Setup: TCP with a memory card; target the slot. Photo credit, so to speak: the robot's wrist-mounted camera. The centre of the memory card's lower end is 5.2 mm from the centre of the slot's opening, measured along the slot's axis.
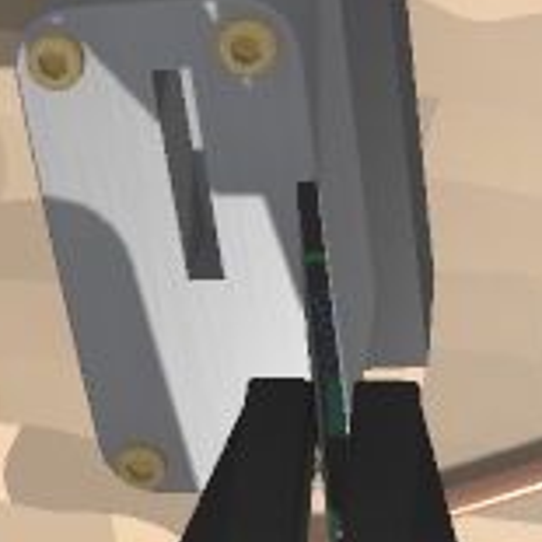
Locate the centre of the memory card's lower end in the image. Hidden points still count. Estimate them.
(310, 258)
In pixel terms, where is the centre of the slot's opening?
(188, 178)
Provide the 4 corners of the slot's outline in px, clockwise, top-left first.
(151, 71), (190, 68), (225, 278), (188, 280)
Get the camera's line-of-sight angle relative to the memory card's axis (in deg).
47
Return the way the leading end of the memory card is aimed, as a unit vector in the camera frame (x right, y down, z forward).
[-0.14, -0.68, 0.72]
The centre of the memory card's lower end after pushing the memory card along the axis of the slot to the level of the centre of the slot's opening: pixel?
(315, 235)
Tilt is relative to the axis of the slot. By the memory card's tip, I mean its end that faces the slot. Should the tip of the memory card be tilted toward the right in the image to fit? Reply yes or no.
yes
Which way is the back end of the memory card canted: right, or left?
It's canted right.
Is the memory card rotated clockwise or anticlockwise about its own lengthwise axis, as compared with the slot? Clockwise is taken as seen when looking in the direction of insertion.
clockwise
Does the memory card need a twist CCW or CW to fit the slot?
It needs a 5° twist CCW.
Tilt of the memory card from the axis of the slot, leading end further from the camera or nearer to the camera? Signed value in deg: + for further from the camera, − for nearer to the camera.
-14
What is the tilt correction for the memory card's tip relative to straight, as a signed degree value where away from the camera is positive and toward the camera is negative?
+14°
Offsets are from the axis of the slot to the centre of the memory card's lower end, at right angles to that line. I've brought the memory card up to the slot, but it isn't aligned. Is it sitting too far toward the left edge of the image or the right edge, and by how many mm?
The right edge, 16 mm
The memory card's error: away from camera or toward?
Away from the camera.
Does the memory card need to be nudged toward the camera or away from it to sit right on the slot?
Toward it
